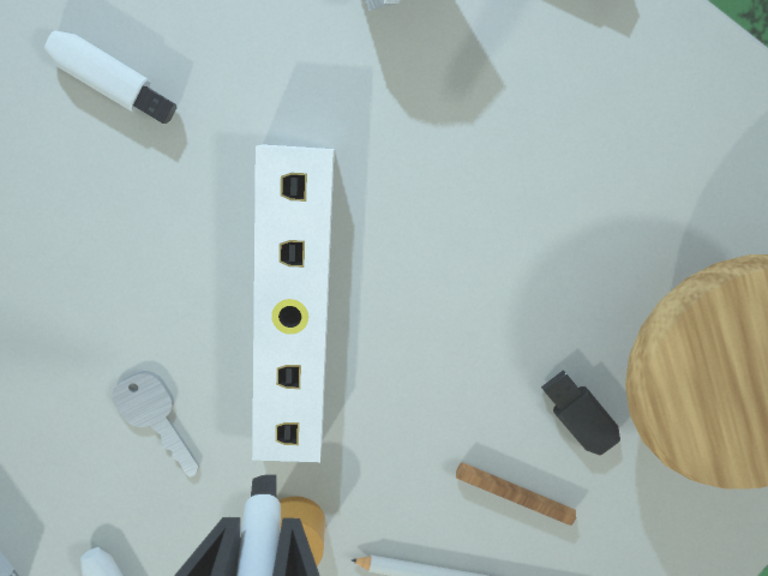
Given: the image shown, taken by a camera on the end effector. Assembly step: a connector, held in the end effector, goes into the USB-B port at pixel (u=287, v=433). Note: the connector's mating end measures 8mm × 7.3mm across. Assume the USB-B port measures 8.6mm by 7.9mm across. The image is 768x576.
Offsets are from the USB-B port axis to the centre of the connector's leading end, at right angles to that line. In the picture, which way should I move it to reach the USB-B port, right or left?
right
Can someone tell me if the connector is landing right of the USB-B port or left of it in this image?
It's landing left of it.
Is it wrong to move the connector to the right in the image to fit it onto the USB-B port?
No
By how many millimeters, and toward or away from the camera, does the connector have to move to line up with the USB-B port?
12 mm away from the camera.
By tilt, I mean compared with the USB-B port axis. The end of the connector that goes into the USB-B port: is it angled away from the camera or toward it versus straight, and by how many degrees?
Toward the camera, 4°
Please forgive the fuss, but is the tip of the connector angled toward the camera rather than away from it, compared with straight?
Yes
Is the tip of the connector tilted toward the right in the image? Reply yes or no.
no
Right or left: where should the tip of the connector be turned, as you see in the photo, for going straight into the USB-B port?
right
